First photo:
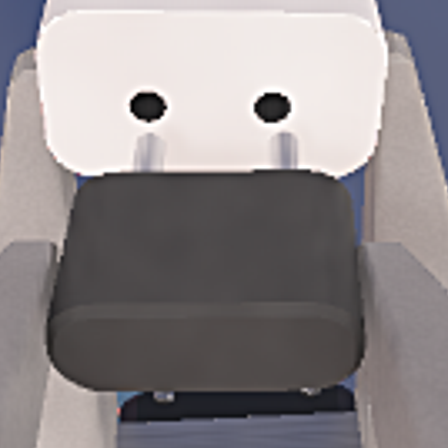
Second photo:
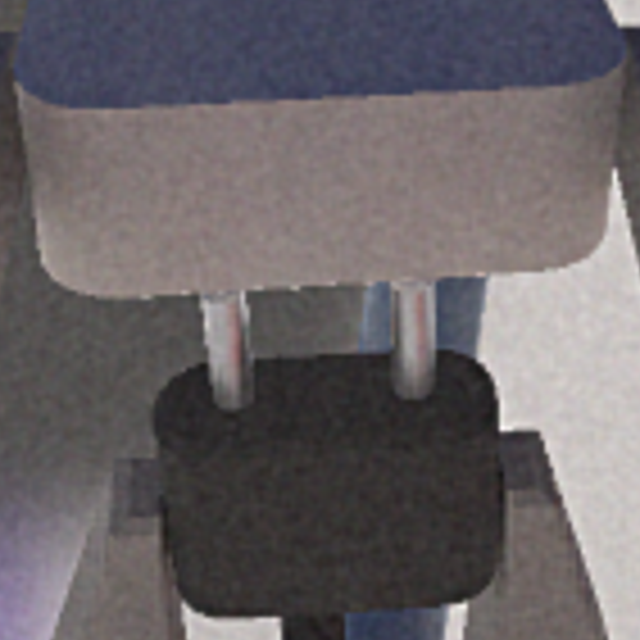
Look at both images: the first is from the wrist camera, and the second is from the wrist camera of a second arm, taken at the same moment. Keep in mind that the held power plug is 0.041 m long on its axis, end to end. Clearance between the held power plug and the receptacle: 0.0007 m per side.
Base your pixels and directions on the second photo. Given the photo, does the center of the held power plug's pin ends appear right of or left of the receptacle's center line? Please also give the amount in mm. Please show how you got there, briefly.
Tip at (316, 281), receptacle at (326, 194)
Gap along the axis ≈ 11.9 mm
Pushed straight in, it lands at (314, 185)
Its miss has a component of 11.3 px left
Scale that way ≈ 10.42 px/mm
Offset = 11.3 / 10.42 = 1.1 mm
Final answer: left, 1.1 mm

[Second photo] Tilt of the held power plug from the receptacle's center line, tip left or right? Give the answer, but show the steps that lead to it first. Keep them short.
Tip at (316, 281)
30 mm back along its center line: (331, 496)
If it were straight, that would be at (320, 491)
The difference has a component of 11.2 px right
At about 8.99 px/mm, that's 11.2 / 8.99 = 1.2 mm
Its rear end leans asin(1.2 / 30) = 2° that way, so its tip points left
Final answer: left

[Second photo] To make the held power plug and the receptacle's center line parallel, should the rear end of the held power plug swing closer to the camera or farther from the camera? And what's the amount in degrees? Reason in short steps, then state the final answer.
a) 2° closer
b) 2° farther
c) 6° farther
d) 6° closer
Tip at (316, 281)
30 mm back along its center line: (331, 496)
If it were straight, that would be at (320, 491)
The difference has a component of 5.6 px closer to the camera
At about 6.95 px/mm, that's 5.6 / 6.95 = 0.8 mm
Its rear end leans asin(0.8 / 30) = 2° that way, so its tip points farther from the camera
Final answer: b

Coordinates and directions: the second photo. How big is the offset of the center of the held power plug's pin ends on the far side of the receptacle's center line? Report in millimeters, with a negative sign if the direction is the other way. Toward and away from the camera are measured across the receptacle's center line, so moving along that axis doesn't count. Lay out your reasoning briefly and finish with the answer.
The second photo: tip at (316, 281), receptacle at (326, 194)
The first photo: tip at (217, 142), receptacle at (210, 107)
Let g be the gap along the axis, d the offset away from the second photo's camera, and s the offset to the right in the second photo
s ≈ -1.1 mm
In the second photo it looks 8.7 mm out along the axis: 0.81 g - 0.59 d = 8.7
In the first photo it looks 5.0 mm out along the axis: 0.54 g - 0.84 d + 0.05 s = 5.0
Solving: g = 12.0 mm, d = 1.7 mm
Final answer: 1.7

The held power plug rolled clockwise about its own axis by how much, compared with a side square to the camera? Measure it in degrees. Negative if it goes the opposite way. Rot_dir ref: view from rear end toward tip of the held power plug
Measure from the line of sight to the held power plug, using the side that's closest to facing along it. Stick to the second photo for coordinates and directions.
-2
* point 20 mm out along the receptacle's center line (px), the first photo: (210, 185)
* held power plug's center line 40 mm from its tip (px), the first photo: (205, 348)
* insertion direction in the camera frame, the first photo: [-0.03, -0.66, 0.75]
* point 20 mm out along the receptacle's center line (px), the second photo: (328, 352)
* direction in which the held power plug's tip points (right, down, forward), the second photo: [-0.04, -0.87, -0.49]
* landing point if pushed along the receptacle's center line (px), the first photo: (216, 98)

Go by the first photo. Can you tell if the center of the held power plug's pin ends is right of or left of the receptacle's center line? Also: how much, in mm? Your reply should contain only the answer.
right, 1.0 mm

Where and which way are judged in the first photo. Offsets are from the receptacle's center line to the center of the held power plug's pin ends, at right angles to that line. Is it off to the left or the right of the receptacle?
right
